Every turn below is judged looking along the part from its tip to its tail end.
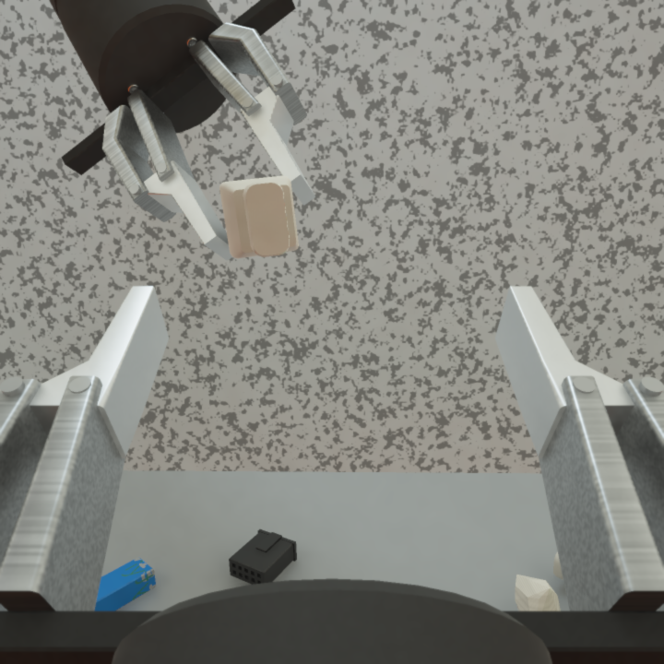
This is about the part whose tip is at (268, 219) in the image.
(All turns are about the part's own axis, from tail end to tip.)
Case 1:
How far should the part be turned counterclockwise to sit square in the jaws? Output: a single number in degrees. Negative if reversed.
+29
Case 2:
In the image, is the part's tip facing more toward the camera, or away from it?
toward
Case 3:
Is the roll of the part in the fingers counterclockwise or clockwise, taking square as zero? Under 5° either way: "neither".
clockwise
